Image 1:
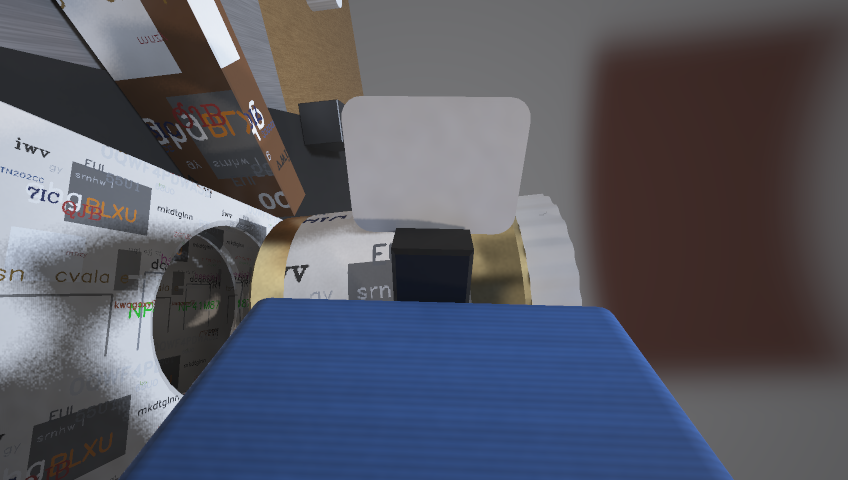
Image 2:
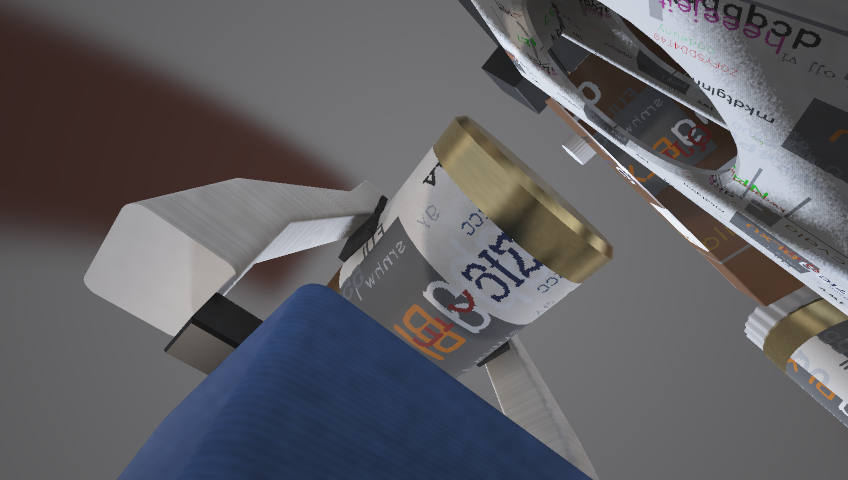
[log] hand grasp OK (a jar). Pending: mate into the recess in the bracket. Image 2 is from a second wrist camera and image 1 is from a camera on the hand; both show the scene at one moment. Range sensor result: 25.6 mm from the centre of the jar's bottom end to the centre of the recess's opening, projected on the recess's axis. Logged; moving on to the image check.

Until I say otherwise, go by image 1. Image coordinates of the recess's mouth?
(235, 308)
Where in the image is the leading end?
(298, 297)
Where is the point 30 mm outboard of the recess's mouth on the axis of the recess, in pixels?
(312, 304)
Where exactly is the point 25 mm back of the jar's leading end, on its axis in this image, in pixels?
(364, 291)
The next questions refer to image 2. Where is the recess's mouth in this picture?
(607, 92)
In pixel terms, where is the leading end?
(537, 178)
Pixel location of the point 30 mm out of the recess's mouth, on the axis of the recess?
(517, 181)
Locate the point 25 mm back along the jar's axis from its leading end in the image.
(478, 238)
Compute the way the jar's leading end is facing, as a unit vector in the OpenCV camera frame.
[0.61, -0.69, -0.40]
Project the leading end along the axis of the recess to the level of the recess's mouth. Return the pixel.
(616, 102)
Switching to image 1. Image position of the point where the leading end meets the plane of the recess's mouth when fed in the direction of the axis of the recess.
(231, 300)
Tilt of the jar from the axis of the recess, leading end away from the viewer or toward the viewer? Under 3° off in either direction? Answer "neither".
neither
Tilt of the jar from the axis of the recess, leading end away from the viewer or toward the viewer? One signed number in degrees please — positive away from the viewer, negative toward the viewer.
1
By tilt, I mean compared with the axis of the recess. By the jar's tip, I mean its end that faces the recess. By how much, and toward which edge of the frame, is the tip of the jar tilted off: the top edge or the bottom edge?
2° toward the bottom edge
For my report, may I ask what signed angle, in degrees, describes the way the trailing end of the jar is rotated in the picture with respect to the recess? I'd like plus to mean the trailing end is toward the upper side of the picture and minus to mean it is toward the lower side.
+2°
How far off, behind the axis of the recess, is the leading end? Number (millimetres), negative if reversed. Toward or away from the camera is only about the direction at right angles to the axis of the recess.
-2
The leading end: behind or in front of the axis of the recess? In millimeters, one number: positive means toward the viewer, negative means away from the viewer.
2
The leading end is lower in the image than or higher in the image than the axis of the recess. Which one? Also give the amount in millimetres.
3 mm higher
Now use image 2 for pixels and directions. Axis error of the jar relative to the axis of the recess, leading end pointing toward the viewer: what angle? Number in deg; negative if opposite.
1
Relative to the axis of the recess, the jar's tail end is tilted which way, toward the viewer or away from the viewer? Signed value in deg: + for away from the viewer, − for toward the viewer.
1
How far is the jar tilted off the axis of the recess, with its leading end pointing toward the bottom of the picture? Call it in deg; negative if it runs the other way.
-2
